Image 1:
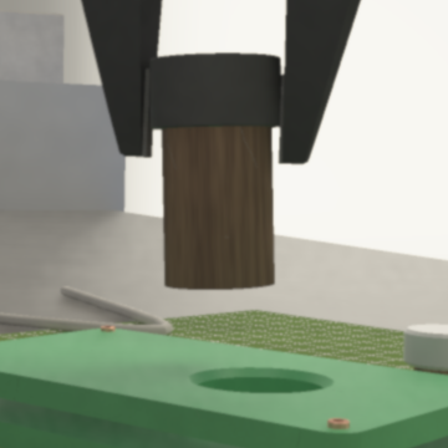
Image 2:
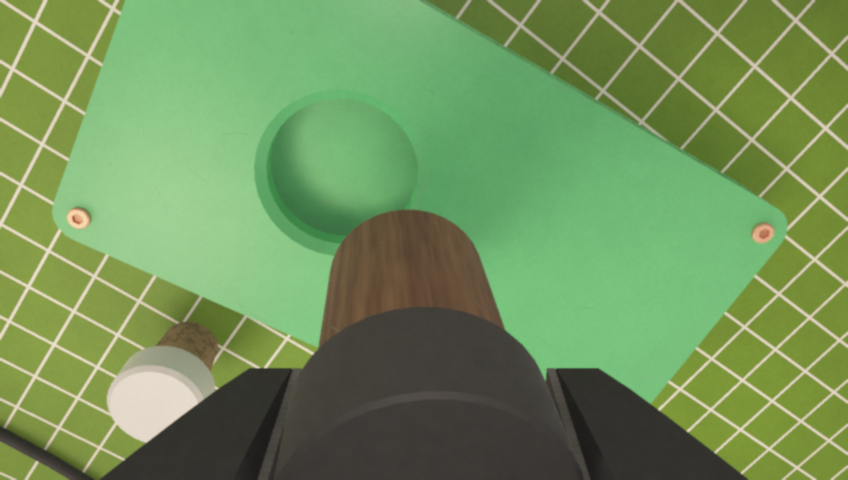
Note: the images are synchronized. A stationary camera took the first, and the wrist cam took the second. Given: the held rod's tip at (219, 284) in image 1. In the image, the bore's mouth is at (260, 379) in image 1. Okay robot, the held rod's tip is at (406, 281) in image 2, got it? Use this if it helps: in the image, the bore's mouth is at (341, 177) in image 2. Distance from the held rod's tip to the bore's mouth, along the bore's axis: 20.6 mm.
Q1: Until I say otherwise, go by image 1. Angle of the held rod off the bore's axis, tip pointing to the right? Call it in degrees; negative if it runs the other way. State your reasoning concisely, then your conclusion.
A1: Tip at (219, 284)
50 mm back along its center line: (215, 77)
If it were straight, that would be at (224, 77)
The difference has a component of 8.5 px to the left
At about 4.15 px/mm, that's 8.5 / 4.15 = 2.0 mm
Its back end leans asin(2.0 / 50) = 2° that way, so its tip points to the right
Answer: 2
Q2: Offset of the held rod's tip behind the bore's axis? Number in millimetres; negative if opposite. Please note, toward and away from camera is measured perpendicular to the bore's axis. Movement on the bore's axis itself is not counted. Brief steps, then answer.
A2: Image 1: tip at (219, 284), bore at (260, 379)
Image 2: tip at (406, 281), bore at (341, 177)
Let g be the gap along the axis, d the offset away from image 1's camera, and s the offset to the right in image 1
s ≈ -10.3 mm
In image 1 it looks 22.8 mm out along the axis: 0.98 g + 0.18 d = 22.8
In image 2 it looks 14.1 mm out along the axis: 0.32 g + 0.84 d + 0.44 s = 14.1
Solving: g = 20.6 mm, d = 14.3 mm
Answer: 14.3
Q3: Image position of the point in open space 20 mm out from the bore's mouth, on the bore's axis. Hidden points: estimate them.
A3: (262, 294)
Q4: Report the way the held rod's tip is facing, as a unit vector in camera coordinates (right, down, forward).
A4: [0.02, 1.00, 0.06]
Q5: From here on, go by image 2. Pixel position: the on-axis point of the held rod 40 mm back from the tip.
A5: (420, 431)
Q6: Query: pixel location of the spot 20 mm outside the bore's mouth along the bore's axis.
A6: (331, 213)
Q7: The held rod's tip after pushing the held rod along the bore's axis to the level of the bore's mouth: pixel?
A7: (406, 236)
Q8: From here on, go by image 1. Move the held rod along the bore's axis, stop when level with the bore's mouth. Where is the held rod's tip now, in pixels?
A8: (218, 368)
